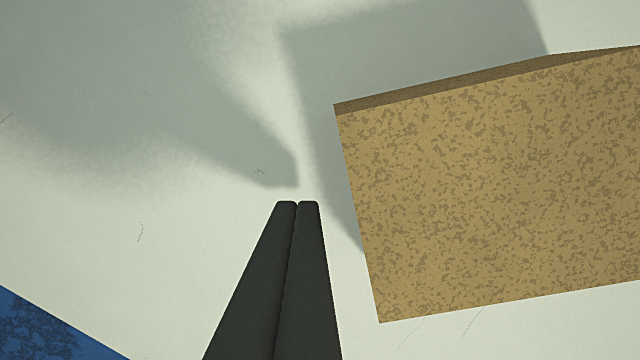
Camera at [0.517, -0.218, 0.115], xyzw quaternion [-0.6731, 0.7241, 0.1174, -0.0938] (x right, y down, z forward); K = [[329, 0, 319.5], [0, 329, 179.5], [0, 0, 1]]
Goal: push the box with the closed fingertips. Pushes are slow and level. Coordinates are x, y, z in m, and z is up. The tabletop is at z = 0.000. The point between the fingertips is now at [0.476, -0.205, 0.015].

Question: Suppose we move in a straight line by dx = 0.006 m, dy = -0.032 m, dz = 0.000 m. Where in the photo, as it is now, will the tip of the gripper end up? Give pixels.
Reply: [395, 190]

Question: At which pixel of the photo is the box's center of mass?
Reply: [469, 180]

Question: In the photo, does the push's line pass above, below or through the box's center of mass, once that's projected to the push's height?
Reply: Through it

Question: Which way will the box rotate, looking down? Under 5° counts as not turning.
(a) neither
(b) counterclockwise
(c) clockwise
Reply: a
